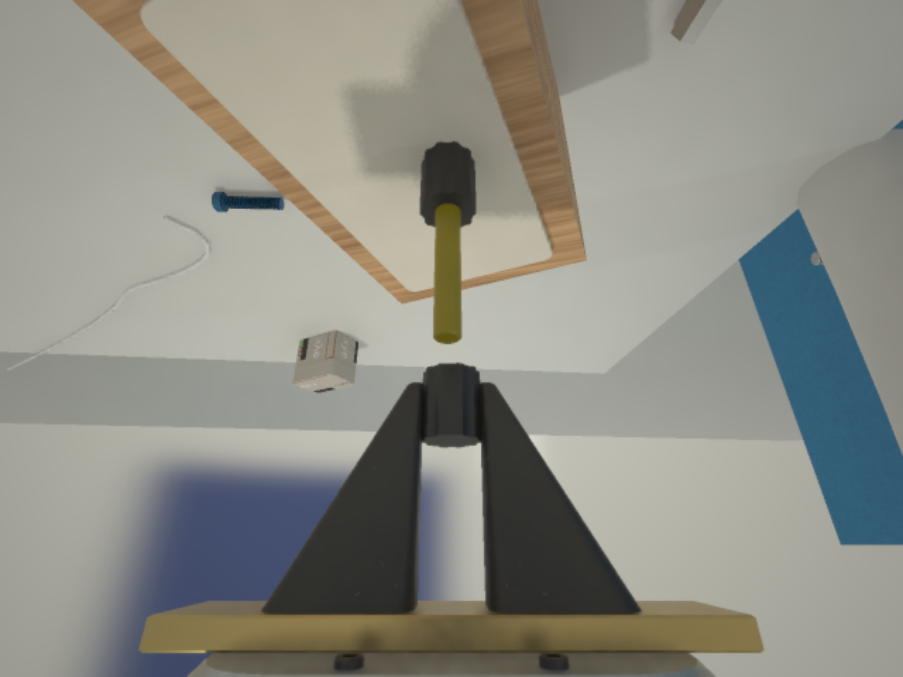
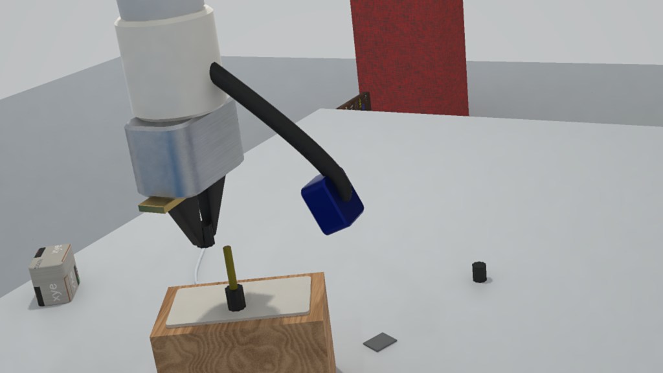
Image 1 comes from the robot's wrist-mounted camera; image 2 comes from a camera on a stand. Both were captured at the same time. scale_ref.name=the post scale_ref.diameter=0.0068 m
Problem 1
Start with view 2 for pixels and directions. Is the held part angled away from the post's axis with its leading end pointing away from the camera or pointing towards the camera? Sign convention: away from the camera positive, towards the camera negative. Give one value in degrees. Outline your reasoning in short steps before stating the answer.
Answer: If it were straight, the held part would be seen about 66° from end-on
It's seen about 66° from end-on
Its back end leans 66 - 66 = 0°
=> 0
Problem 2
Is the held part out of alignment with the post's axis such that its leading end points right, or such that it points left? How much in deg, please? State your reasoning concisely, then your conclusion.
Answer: Leading end at (205,244)
10 mm back along its center line: (203,233)
If it were straight, that would be at (203,233)
The difference has a component of 0.0 px left
At about 1.24 px/mm, that's 0.0 / 1.24 = 0.0 mm
Its back end leans asin(0.0 / 10) = 0° that way
=> 0 deg
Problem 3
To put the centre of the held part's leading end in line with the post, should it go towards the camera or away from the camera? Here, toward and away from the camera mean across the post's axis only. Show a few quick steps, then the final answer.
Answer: View 2: leading end at (205,244), post at (226,247)
View 1: leading end at (451,373), post at (447,338)
Let g be the gap along the axis, d the offset away from view 2's camera, and s the offset to the right in view 2
s ≈ -16.3 mm
In view 2 it looks 5.2 mm out along the axis: 0.91 g + 0.41 d + 0.01 s = 5.2
In view 1 it looks 1.1 mm across the axis (right is positive): -0.81 d - 0.59 s = 1.1
Solving: g = 1.2 mm, d = 10.5 mm
=> towards
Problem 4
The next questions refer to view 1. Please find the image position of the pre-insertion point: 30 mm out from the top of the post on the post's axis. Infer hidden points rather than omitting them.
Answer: (446,473)
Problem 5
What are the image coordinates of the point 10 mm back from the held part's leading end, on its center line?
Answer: (451,409)
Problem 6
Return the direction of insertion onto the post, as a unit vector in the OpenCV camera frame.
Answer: [0.00, -0.90, 0.43]
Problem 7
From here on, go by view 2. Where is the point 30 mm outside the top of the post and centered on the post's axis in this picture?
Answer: (221,213)
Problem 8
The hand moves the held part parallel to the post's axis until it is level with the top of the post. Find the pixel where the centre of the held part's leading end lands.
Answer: (206,245)
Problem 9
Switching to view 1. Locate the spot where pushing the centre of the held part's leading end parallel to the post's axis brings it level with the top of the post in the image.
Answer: (451,369)
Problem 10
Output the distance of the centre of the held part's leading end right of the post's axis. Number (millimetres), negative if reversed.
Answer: 1.0
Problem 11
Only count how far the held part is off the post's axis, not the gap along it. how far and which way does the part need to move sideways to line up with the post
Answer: 1.0 mm left
